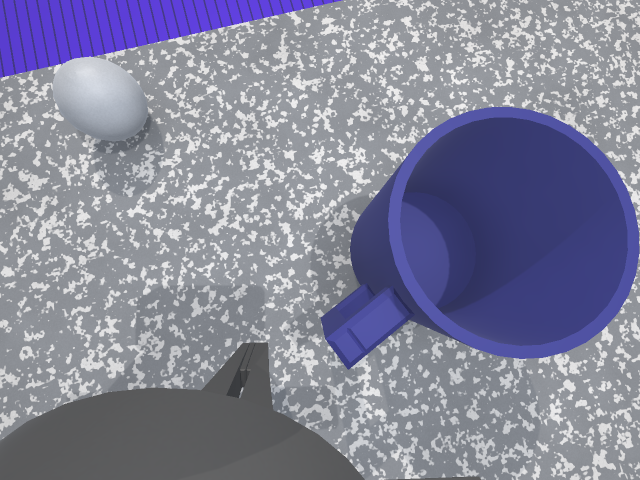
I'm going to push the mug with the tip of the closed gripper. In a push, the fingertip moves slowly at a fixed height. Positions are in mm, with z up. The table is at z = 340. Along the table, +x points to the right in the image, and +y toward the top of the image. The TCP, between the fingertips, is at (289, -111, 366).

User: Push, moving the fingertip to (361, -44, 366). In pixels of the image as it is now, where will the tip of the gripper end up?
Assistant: (405, 210)

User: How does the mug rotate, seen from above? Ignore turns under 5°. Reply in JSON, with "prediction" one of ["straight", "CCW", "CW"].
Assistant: {"prediction": "CW"}

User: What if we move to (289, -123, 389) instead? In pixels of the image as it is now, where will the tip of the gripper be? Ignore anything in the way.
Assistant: (243, 399)

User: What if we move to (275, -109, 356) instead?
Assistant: (231, 340)

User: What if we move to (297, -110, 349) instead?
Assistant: (279, 339)
